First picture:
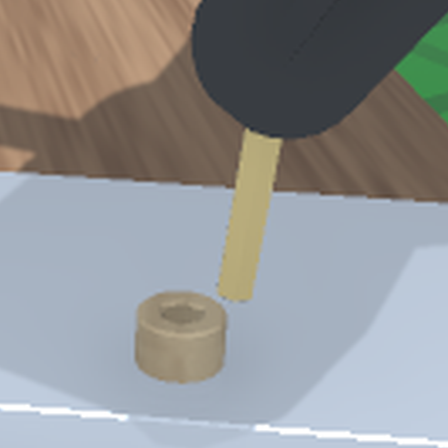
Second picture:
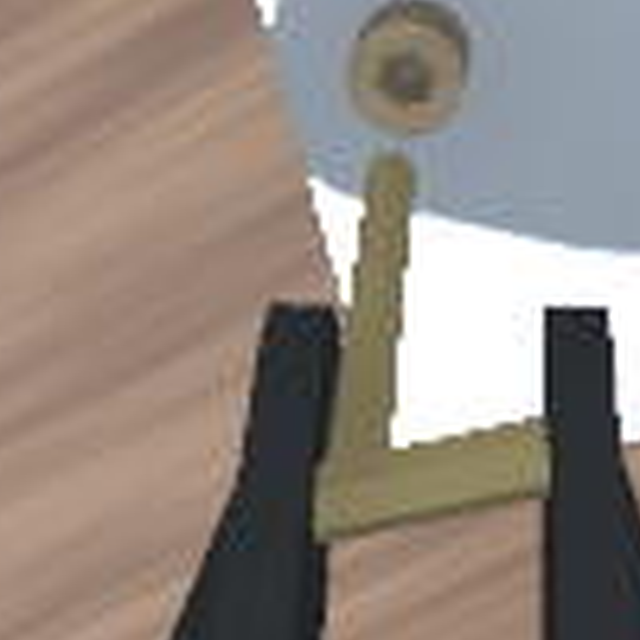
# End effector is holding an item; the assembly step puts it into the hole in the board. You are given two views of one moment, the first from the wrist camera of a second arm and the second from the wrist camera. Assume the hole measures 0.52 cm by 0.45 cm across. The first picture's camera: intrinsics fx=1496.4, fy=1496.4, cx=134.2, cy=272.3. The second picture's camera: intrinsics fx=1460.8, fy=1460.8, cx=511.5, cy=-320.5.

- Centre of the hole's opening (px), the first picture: (181, 311)
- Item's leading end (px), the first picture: (234, 293)
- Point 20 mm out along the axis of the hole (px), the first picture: (189, 153)
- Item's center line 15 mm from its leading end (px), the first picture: (256, 173)
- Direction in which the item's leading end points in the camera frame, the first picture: [-0.13, 0.88, 0.45]
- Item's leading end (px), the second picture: (391, 171)
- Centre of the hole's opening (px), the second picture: (405, 81)
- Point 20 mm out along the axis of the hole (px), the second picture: (374, 193)
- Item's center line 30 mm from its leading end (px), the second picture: (361, 424)
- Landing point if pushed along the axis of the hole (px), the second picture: (397, 149)
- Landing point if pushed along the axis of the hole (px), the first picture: (232, 325)
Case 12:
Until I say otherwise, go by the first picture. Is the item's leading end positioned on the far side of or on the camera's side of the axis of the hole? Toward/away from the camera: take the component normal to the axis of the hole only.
Camera's side
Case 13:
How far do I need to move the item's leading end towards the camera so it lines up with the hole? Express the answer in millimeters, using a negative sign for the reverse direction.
-2.5
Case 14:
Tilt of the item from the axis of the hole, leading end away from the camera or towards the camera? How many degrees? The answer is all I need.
Towards, 2 degrees
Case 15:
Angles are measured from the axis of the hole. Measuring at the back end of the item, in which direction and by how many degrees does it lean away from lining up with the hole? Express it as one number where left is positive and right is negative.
-6°
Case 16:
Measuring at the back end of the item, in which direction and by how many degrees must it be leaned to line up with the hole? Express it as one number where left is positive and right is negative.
+6°
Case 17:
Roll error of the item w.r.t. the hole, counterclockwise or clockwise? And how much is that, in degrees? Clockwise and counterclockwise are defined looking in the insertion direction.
Can't tell exactly from this view: probably between 16 degrees clockwise and 13 degrees counterclockwise. A closer look or another angle would help.
